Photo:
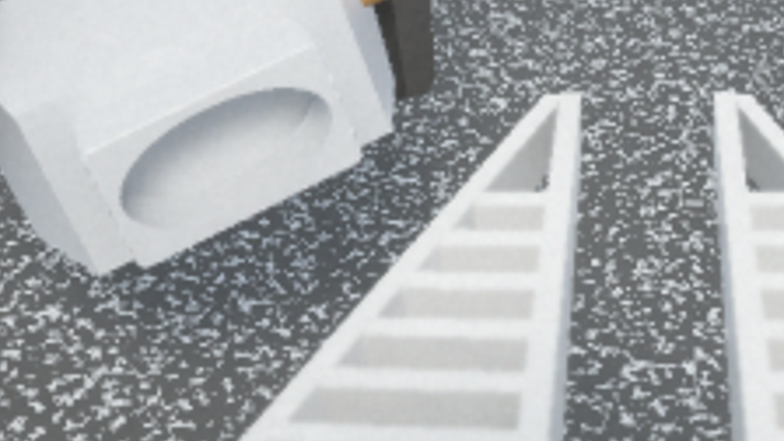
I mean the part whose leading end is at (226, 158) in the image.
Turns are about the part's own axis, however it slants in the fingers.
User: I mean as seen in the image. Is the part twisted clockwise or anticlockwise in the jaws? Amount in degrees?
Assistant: anticlockwise, 19.8°
